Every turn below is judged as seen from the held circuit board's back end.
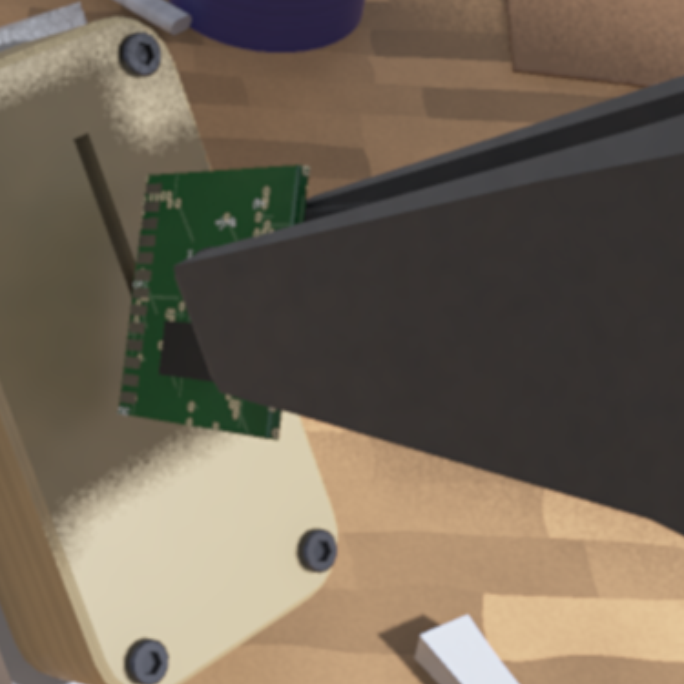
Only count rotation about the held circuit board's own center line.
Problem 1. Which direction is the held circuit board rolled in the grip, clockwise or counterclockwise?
Clockwise
